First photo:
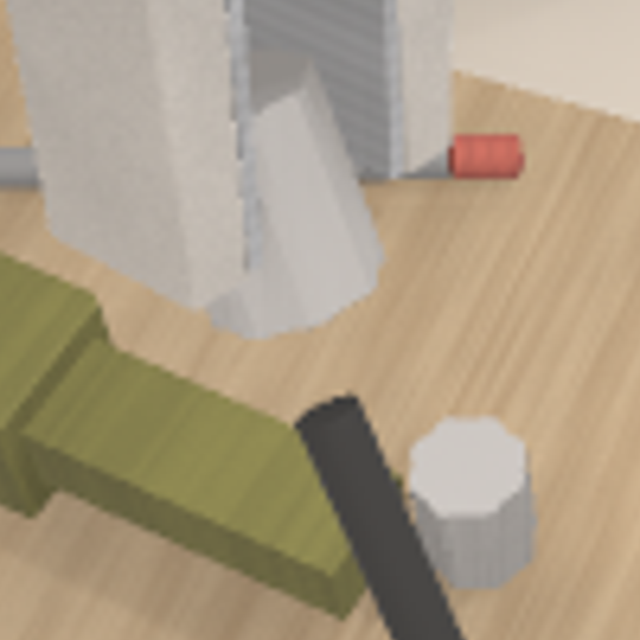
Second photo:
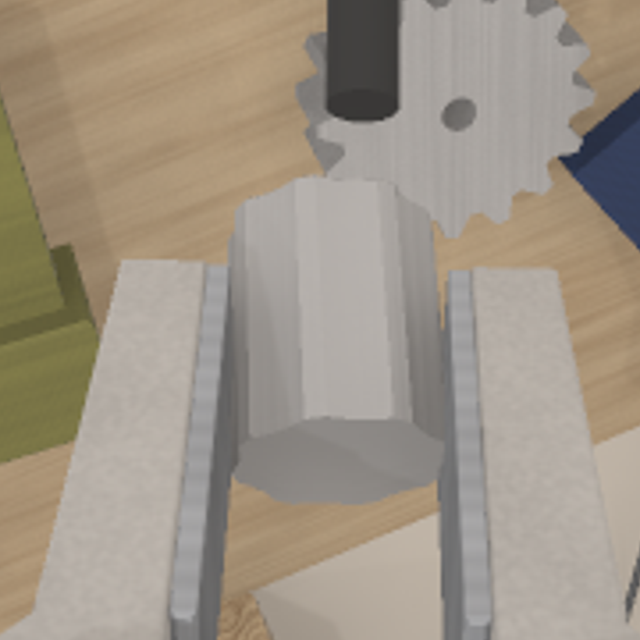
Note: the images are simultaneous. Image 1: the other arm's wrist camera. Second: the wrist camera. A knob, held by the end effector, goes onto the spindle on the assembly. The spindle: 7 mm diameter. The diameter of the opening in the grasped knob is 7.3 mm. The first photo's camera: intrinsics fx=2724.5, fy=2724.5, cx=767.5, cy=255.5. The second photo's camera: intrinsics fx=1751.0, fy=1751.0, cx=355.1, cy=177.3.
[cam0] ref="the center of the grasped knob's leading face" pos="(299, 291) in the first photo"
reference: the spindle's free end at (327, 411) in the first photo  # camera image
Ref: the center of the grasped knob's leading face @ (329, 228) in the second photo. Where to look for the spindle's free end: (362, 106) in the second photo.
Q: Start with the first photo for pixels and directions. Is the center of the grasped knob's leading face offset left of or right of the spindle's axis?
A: Right

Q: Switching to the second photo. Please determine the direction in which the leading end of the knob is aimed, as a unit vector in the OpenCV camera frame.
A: [-0.05, -0.84, 0.54]

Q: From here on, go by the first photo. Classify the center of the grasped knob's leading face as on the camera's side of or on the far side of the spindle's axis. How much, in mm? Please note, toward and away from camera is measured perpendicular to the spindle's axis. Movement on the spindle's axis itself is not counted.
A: 1.7 mm to the far side

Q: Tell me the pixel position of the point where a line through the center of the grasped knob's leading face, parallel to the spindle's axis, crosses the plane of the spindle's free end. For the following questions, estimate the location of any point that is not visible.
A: (346, 397)

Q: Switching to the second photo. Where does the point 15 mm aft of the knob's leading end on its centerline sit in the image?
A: (336, 377)

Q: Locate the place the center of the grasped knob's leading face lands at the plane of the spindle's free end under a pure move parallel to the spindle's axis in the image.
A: (331, 105)

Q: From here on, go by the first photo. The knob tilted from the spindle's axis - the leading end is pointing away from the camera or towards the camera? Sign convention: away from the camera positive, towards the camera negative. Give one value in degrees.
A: 9

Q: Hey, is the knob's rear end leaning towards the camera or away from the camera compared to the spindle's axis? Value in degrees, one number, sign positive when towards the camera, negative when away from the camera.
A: 9

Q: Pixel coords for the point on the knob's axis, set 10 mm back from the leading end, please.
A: (266, 207)

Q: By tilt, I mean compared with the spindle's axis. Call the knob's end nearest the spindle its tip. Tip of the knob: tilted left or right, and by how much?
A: Left by 2°
